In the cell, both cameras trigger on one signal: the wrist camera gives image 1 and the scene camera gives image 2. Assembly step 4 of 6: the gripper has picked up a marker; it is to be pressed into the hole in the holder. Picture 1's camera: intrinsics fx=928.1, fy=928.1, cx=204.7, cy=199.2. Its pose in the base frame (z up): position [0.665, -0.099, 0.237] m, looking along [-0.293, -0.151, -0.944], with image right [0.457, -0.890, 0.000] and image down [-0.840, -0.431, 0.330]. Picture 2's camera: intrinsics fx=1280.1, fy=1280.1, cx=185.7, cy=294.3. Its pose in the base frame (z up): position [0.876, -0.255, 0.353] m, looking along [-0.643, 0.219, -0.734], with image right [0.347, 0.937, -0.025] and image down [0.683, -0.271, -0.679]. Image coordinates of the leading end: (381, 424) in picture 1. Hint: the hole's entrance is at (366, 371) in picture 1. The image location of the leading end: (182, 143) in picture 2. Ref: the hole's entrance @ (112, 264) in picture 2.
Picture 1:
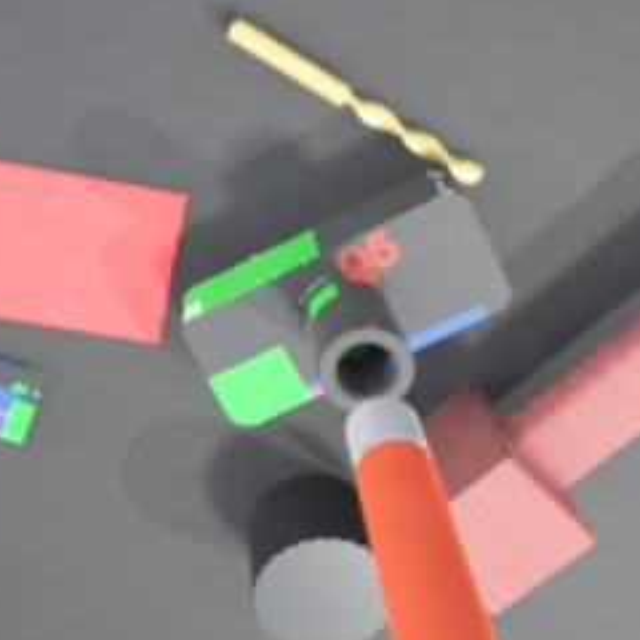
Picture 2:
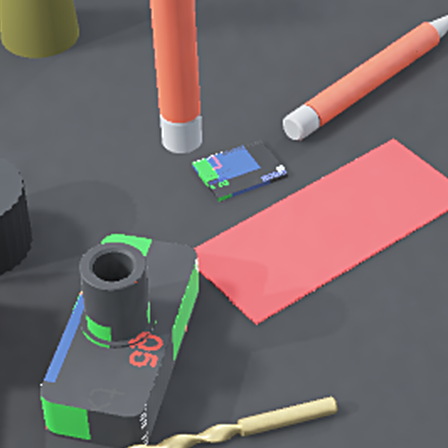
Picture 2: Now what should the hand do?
Tilt the marker's back end 2° to the near side, pivoting on its leading end. Move the marker 24.2 mm left and 12.2 mm to the far side. Then guide it straight in.
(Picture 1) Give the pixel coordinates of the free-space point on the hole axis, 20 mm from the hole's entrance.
(381, 418)
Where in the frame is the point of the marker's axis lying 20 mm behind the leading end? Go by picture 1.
(405, 508)
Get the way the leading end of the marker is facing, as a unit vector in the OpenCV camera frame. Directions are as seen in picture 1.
[0.01, -0.37, 0.93]
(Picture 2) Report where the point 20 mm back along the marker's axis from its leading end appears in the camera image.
(178, 87)
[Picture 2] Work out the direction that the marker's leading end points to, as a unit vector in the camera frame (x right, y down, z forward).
[0.05, 0.70, 0.71]
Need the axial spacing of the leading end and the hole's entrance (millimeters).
61.4
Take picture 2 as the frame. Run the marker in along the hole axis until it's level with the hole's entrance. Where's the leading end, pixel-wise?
(187, 286)
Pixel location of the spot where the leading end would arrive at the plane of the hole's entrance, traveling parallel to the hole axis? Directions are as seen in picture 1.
(331, 270)
